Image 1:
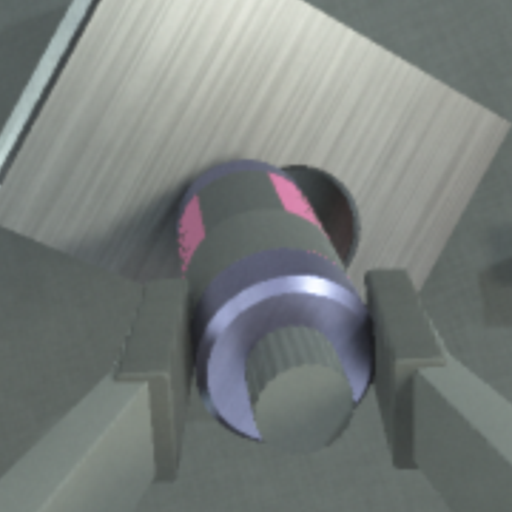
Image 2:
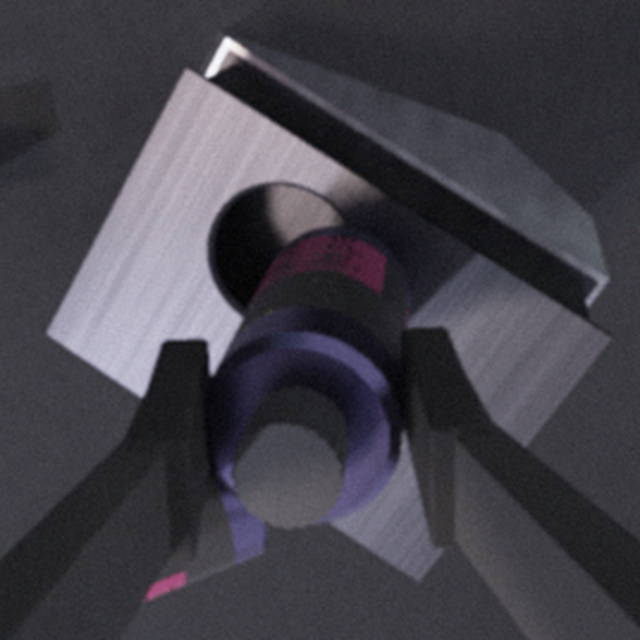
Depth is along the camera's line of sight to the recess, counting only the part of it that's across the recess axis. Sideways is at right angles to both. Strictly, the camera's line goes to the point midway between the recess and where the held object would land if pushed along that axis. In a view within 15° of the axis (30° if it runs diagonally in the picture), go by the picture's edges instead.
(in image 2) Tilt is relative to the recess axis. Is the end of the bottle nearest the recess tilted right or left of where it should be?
left
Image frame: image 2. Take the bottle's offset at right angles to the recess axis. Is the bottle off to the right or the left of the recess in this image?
The right
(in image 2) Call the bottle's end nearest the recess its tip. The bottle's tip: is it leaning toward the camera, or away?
away
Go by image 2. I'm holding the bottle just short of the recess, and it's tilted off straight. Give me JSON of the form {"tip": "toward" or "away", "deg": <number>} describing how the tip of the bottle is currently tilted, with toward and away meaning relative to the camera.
{"tip": "away", "deg": 6.0}
